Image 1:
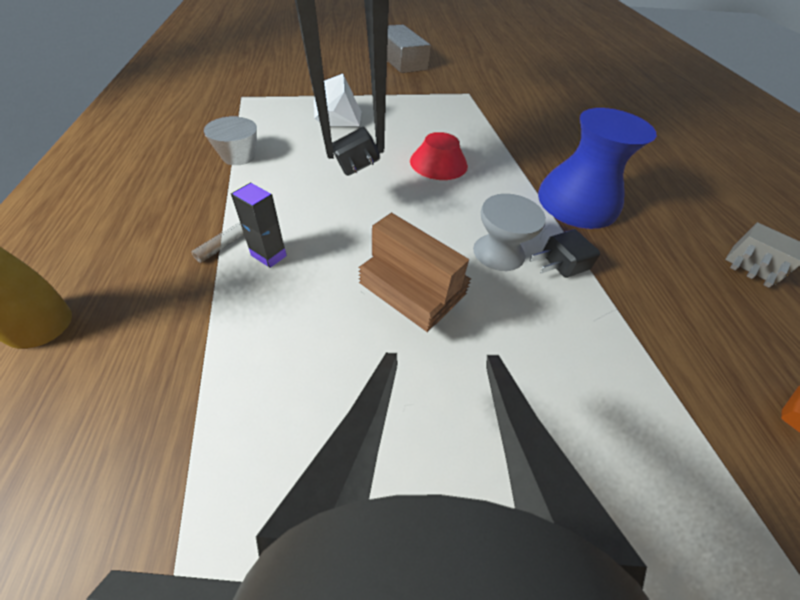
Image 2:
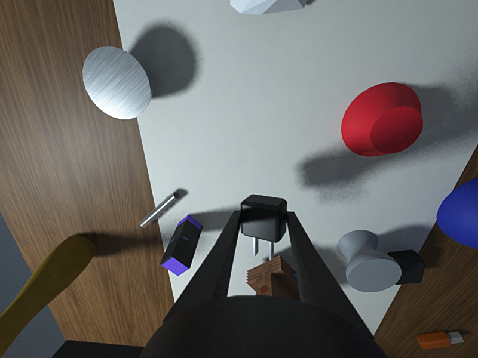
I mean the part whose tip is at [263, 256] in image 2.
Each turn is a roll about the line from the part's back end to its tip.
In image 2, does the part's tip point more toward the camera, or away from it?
away

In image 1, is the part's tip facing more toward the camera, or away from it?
toward

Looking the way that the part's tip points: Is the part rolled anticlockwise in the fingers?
no
